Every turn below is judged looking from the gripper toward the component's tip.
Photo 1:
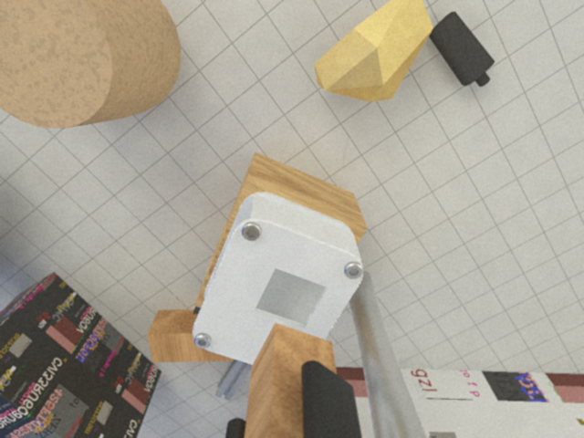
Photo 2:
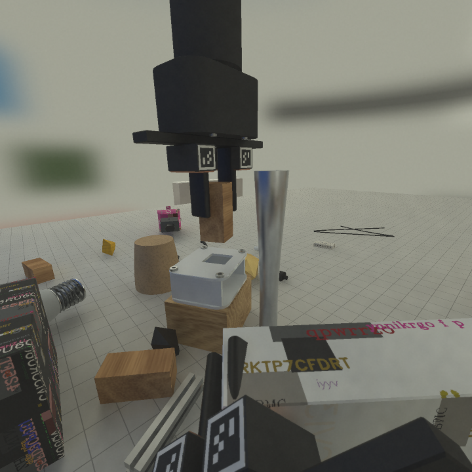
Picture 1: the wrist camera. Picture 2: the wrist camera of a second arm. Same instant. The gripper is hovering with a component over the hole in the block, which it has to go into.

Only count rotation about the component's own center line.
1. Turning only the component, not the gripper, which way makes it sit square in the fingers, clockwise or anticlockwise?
clockwise
